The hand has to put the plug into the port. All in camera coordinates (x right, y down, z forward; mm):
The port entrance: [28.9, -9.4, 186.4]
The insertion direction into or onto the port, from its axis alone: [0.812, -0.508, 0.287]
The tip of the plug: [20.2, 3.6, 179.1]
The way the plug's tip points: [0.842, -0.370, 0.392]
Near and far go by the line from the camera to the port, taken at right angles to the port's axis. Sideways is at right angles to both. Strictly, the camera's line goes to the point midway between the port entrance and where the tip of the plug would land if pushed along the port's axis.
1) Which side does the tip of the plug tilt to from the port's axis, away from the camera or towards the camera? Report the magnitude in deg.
Away, 7°

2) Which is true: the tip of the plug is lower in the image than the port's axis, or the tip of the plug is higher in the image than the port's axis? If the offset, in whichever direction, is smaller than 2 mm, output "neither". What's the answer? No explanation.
Lower

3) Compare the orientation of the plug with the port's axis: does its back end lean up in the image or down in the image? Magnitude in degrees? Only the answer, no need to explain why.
Up, 7°

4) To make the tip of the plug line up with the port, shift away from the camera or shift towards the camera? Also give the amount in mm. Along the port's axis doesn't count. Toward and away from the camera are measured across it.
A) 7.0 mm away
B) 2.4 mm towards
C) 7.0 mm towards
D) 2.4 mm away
D
